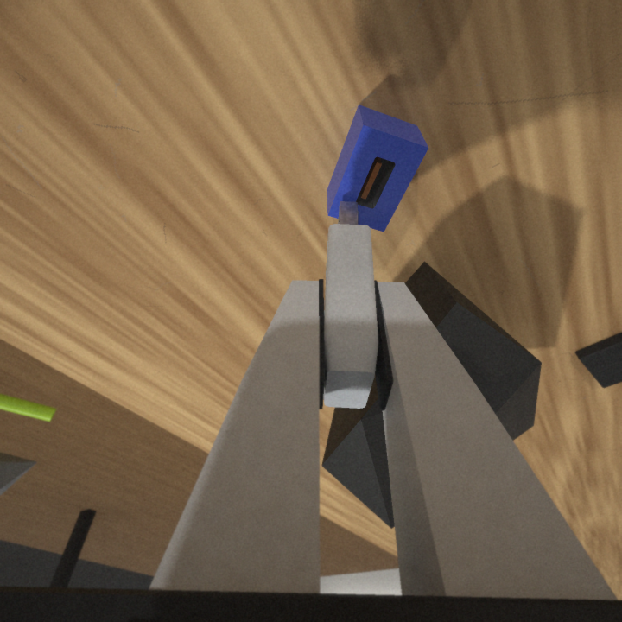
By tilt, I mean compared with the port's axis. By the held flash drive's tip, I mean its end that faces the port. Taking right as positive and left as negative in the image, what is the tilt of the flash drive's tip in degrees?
4°
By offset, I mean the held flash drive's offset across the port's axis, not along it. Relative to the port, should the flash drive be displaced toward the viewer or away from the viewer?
Toward the viewer
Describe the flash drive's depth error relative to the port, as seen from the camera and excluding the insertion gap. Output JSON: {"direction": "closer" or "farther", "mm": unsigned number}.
{"direction": "farther", "mm": 8.0}
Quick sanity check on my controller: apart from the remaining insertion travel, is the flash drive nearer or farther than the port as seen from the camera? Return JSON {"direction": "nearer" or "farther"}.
{"direction": "farther"}
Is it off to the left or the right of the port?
left
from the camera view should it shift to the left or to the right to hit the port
to the right
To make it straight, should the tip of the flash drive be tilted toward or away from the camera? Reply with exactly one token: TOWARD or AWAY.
AWAY
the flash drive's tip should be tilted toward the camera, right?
no
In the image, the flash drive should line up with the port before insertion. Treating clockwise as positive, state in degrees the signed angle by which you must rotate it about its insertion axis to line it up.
+17°
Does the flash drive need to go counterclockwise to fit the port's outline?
No
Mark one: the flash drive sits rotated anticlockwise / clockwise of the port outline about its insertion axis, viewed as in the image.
anticlockwise
